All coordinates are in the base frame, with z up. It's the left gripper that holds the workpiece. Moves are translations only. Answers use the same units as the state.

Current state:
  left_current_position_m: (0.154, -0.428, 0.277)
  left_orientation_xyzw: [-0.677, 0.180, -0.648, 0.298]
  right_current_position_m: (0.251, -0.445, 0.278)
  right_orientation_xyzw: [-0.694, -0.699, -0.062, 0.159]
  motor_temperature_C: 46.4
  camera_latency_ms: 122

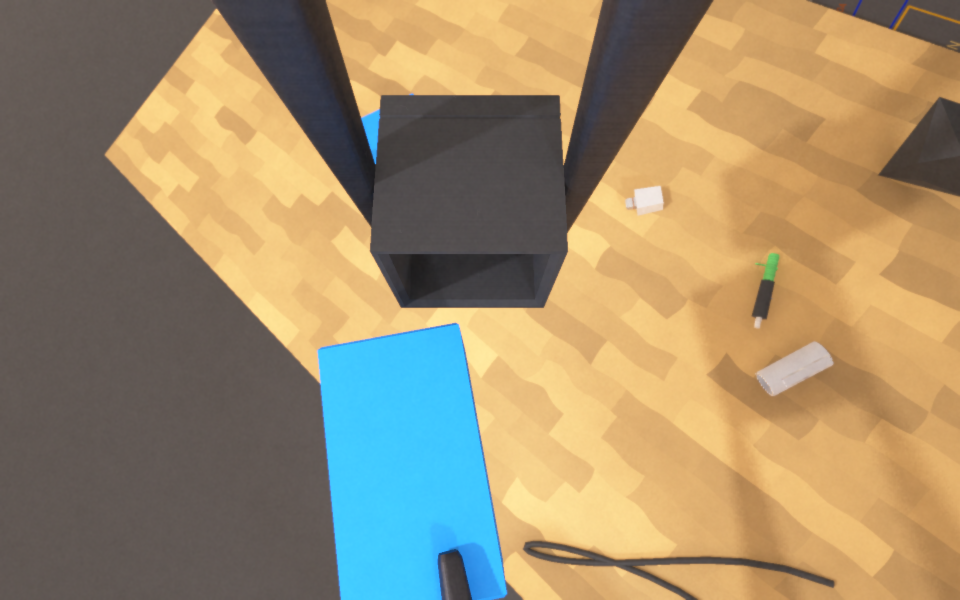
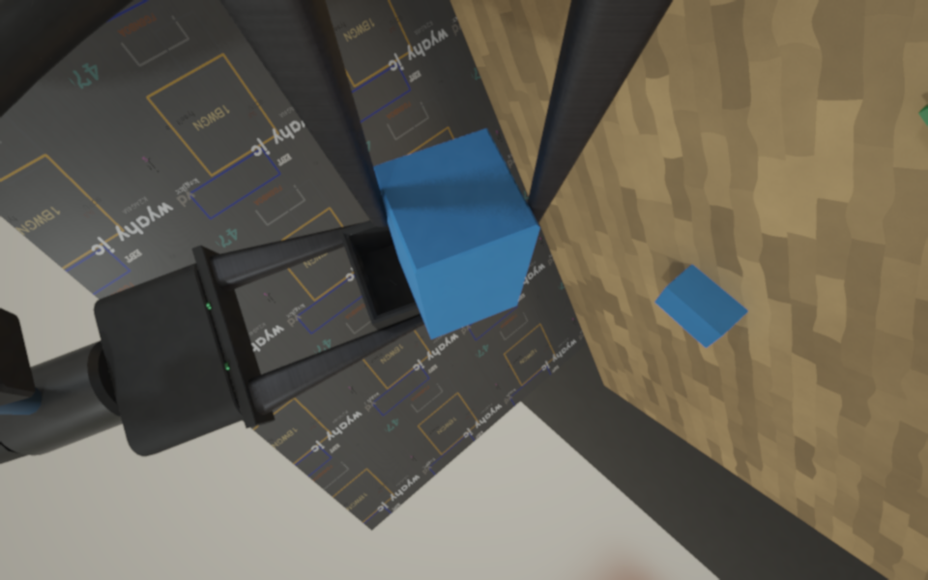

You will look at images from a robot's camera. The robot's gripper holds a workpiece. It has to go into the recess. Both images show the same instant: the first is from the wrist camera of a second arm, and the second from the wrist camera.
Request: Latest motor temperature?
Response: 46.4 C
